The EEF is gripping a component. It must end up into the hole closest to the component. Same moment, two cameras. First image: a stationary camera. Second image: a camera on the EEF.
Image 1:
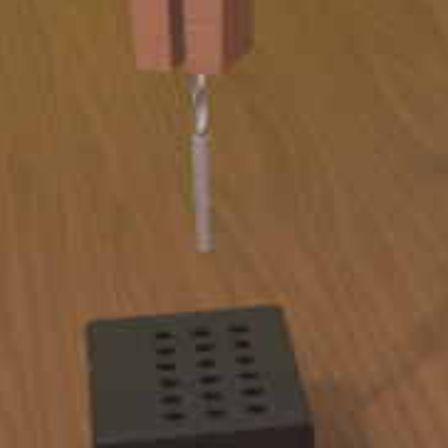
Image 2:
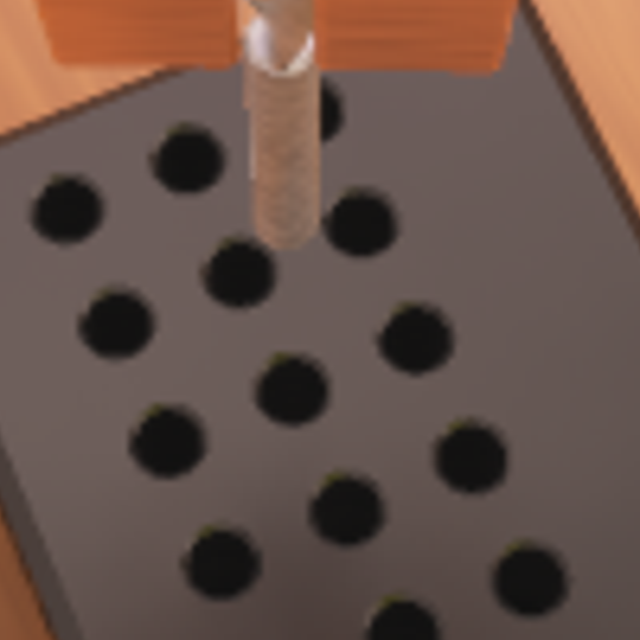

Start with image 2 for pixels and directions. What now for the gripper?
It's lined up and straight, so push it straight in.
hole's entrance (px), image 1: [210, 378]
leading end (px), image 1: [205, 249]
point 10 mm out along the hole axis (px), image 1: [208, 339]
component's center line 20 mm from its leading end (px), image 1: [201, 168]
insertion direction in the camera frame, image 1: [-0.01, 0.96, 0.27]
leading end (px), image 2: [286, 221]
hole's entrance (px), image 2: [292, 389]
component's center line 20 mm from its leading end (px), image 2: [283, 94]
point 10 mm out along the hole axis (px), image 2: [291, 344]
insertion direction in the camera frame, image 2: [0.04, 0.37, 0.93]
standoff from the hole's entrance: 33.0 mm
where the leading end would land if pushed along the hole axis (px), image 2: [290, 385]
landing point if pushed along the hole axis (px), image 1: [210, 378]
